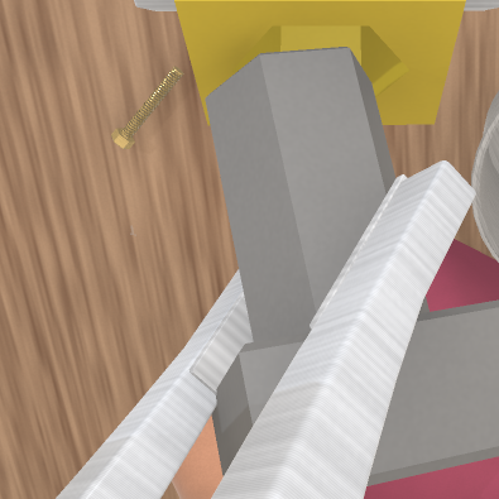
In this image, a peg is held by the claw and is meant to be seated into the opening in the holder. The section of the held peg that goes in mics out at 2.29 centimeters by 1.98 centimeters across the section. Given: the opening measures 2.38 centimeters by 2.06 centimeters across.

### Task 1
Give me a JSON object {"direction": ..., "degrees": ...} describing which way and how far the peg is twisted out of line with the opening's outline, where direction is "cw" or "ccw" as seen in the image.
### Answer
{"direction": "cw", "degrees": 12}
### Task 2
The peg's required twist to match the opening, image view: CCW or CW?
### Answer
CCW
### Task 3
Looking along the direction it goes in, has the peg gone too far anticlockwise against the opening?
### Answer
No
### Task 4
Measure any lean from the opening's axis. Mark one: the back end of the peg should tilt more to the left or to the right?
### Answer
left
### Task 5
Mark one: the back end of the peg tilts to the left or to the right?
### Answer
right
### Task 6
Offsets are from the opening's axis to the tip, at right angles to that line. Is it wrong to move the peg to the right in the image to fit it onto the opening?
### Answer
No
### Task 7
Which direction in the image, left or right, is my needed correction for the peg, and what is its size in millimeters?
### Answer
Right, 4.1 mm
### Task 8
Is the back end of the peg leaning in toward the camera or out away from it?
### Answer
away
